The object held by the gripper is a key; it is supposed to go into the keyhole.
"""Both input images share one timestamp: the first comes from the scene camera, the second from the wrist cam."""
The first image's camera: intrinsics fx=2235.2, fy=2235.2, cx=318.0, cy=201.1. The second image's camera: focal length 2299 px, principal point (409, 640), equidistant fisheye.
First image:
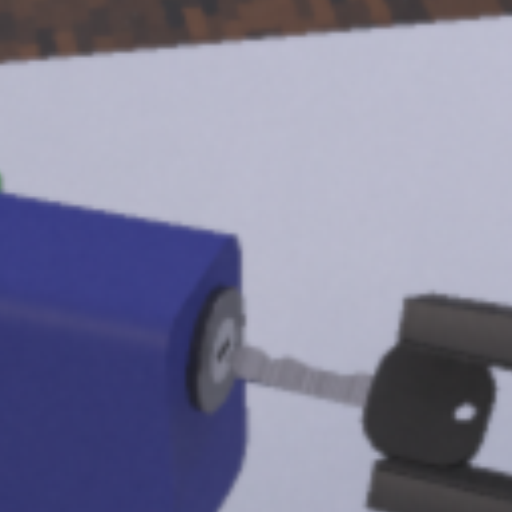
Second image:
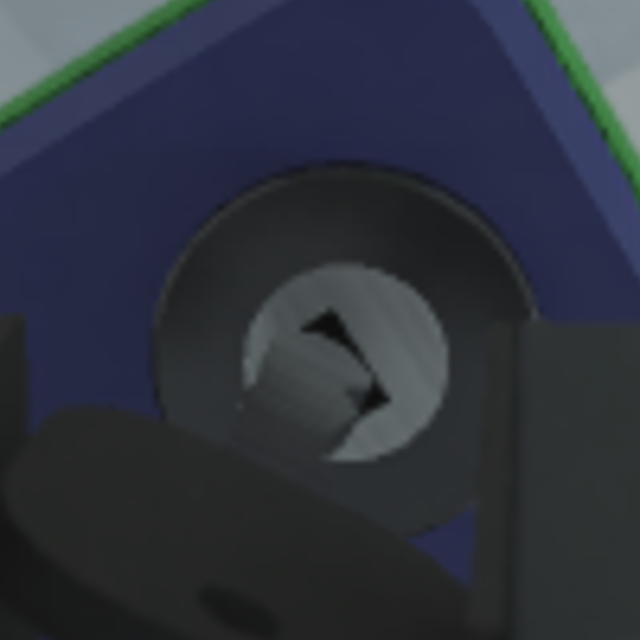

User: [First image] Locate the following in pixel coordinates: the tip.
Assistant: (229, 358)

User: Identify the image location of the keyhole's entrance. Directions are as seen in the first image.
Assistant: (223, 350)

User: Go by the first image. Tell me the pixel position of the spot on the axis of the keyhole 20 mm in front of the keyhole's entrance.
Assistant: (321, 370)

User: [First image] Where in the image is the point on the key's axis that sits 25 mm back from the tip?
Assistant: (351, 386)

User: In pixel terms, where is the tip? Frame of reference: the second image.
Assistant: (324, 355)

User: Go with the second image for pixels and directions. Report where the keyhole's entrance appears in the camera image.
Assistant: (346, 364)

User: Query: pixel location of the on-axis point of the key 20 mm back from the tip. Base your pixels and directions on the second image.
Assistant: (291, 450)

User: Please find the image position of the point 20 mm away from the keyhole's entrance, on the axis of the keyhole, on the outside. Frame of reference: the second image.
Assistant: (325, 466)

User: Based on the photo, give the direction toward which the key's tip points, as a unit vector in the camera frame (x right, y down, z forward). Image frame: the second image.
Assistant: [0.05, -0.37, 0.93]

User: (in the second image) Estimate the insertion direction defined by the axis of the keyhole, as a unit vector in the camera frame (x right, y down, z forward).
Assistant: [0.03, -0.39, 0.92]

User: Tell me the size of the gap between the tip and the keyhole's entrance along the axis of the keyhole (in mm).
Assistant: 2 mm

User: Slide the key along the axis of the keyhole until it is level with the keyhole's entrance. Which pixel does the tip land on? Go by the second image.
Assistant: (326, 347)

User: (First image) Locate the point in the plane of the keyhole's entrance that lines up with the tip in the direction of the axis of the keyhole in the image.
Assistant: (220, 357)

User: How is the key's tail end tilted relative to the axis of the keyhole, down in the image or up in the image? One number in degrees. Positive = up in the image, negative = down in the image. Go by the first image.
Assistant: -1

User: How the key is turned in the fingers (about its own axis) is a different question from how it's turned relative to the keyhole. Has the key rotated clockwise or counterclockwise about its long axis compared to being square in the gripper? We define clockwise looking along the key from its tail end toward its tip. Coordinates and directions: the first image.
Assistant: Clockwise

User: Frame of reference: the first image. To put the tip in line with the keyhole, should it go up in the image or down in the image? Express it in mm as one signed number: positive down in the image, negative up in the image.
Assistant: -1

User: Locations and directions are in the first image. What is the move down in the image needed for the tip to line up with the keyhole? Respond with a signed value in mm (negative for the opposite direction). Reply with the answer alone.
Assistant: -1

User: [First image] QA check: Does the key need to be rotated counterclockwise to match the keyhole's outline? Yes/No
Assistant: No

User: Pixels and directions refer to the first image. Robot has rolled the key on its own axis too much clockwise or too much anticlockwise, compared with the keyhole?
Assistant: anticlockwise

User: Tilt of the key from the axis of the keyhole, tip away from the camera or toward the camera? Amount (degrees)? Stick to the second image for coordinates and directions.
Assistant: Away, 1°
